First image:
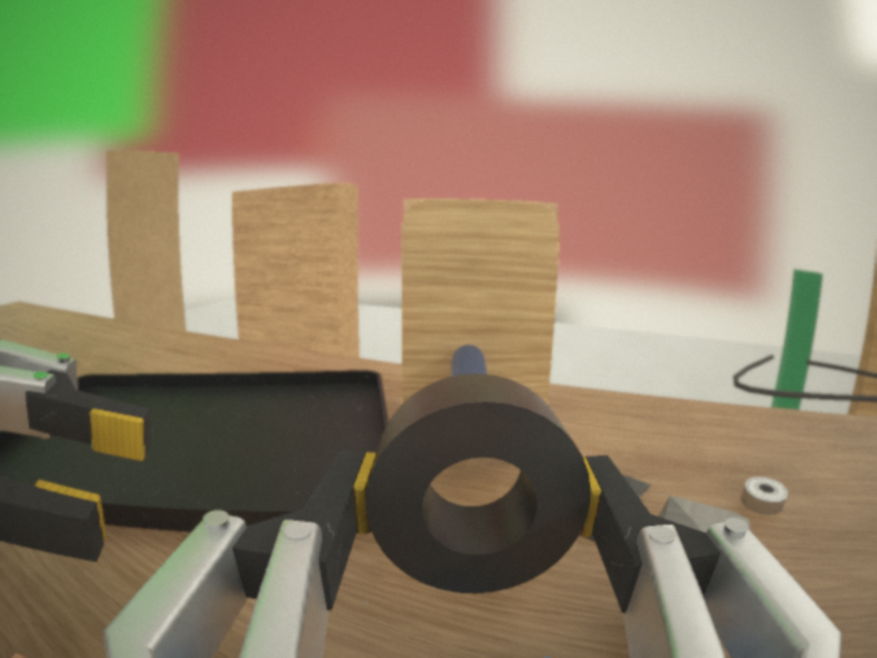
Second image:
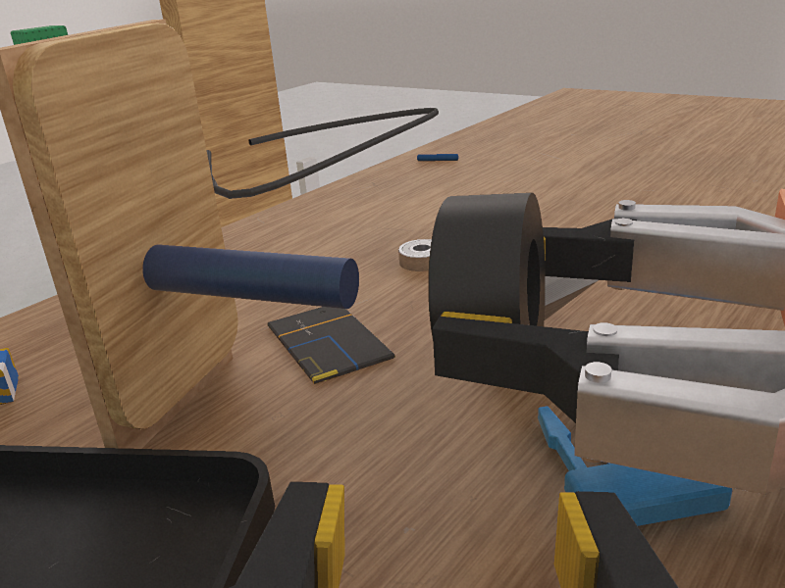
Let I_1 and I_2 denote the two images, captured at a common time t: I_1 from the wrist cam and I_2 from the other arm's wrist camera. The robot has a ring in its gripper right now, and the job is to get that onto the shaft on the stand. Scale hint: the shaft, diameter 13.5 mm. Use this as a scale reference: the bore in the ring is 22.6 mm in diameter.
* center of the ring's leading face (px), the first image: (473, 465)
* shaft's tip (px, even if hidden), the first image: (471, 422)
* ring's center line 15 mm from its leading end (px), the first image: (478, 496)
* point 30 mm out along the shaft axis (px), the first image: (474, 476)
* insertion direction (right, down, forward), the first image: [0.04, -0.23, 0.97]
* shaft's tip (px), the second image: (349, 283)
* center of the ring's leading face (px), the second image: (452, 285)
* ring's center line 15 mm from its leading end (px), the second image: (512, 285)
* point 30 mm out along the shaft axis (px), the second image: (459, 293)
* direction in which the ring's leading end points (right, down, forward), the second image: [-0.95, 0.00, 0.32]
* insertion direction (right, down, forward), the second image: [-0.94, -0.08, 0.33]
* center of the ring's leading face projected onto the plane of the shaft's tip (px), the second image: (348, 277)
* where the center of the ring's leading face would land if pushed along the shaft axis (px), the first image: (471, 416)

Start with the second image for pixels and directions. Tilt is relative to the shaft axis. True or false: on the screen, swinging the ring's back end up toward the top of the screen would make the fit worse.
True

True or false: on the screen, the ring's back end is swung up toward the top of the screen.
True

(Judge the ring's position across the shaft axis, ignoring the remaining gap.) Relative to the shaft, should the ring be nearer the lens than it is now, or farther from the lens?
Farther

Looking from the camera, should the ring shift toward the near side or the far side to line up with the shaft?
Far side

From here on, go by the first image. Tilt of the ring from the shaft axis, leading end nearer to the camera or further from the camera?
further

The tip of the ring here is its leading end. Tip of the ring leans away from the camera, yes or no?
Yes
